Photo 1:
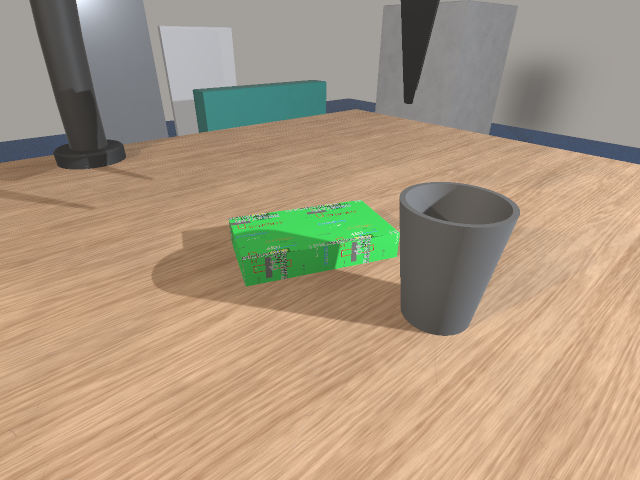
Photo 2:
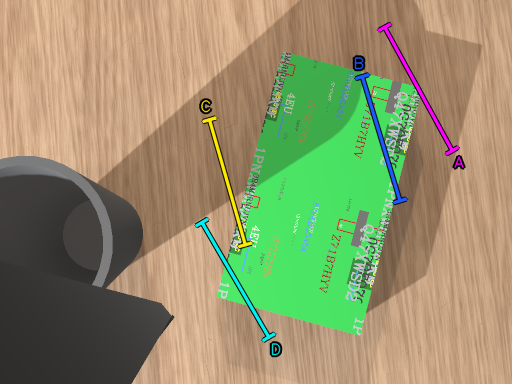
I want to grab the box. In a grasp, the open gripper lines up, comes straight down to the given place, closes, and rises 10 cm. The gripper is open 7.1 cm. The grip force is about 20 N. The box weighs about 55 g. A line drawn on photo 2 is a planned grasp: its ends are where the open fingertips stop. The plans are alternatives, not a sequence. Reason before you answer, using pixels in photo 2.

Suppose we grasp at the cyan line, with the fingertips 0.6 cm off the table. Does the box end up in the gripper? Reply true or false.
Open fingertips: (201, 222) and (268, 337)
Way in: clear.
The fingers overlap it by 1.7 cm from their tips.
They meet a corner or a slope.
That's too steep for friction to hold.
Answer: false

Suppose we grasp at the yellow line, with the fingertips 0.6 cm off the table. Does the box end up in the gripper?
Open fingertips: (209, 119) and (245, 244)
Way in: a finger hits the box at (249, 247).
Answer: No
